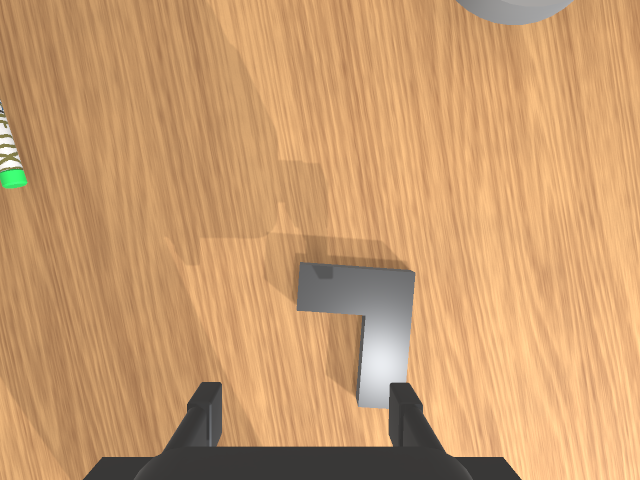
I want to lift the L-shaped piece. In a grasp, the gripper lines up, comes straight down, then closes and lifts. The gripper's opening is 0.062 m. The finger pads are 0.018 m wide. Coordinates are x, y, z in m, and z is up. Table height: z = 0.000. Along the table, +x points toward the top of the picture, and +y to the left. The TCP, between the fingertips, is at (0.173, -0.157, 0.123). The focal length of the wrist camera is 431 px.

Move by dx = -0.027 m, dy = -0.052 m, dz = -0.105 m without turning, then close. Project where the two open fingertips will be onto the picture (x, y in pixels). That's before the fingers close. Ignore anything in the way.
(341, 376) and (440, 376)

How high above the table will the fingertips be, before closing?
0.018 m

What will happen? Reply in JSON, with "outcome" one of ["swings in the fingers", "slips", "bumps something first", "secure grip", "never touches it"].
{"outcome": "never touches it"}
